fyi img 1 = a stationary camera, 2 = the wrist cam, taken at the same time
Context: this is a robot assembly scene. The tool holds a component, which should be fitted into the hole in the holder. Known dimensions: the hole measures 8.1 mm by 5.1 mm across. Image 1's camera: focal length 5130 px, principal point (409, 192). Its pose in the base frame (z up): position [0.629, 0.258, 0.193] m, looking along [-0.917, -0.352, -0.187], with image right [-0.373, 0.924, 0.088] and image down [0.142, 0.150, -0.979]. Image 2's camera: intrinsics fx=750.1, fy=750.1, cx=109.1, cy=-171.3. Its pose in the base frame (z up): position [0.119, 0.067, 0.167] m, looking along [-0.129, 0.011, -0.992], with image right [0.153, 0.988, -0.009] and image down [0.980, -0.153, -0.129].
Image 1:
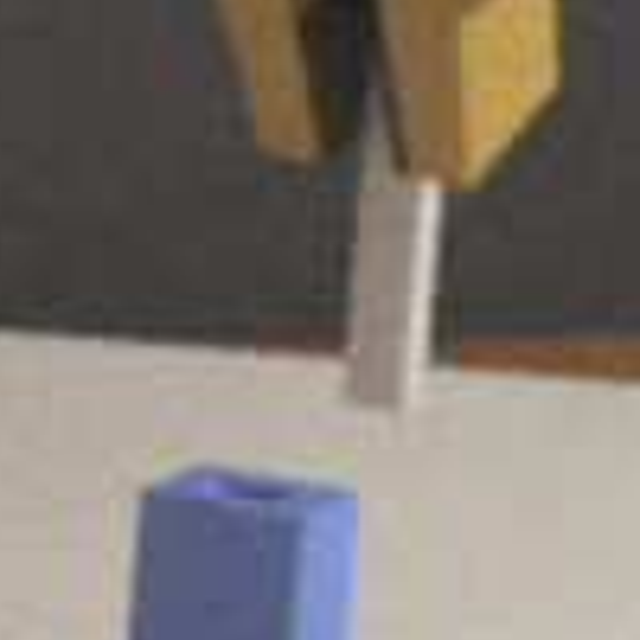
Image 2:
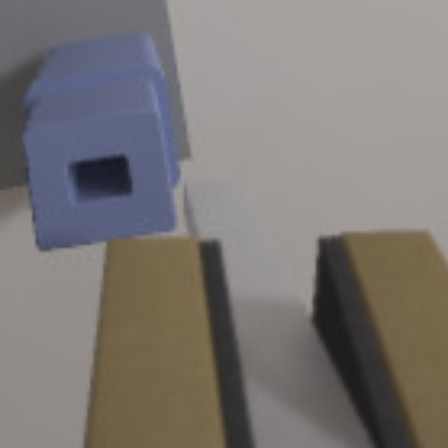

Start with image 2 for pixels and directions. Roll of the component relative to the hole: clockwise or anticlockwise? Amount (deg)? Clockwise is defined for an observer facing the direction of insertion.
7° clockwise

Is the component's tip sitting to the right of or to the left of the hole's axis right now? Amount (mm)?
13.9 mm right

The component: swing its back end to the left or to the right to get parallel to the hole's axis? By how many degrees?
0°

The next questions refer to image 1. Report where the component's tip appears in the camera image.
(381, 406)

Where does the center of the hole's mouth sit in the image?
(250, 490)

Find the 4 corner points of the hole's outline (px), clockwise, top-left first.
(205, 488), (225, 479), (295, 492), (276, 502)

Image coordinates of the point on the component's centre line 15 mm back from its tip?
(393, 262)

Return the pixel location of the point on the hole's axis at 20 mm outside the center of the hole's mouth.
(266, 302)

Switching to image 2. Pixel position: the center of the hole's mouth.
(98, 179)

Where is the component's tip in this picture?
(213, 199)

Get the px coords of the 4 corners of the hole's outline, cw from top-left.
(66, 164), (125, 155), (131, 194), (71, 204)

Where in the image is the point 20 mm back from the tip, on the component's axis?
(242, 277)

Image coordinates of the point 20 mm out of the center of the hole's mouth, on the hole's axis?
(94, 242)

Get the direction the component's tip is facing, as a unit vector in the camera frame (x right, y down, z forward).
[0.01, 0.13, 0.99]

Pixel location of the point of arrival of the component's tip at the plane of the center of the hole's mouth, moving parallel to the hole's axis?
(202, 168)

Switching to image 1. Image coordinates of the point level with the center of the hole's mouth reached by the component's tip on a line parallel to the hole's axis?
(371, 514)
